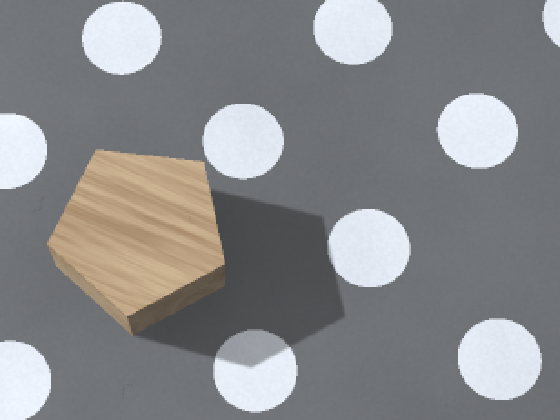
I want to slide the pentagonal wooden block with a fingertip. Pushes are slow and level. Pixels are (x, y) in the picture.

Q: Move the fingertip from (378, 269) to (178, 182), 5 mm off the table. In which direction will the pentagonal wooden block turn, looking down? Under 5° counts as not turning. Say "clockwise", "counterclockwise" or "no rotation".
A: counterclockwise
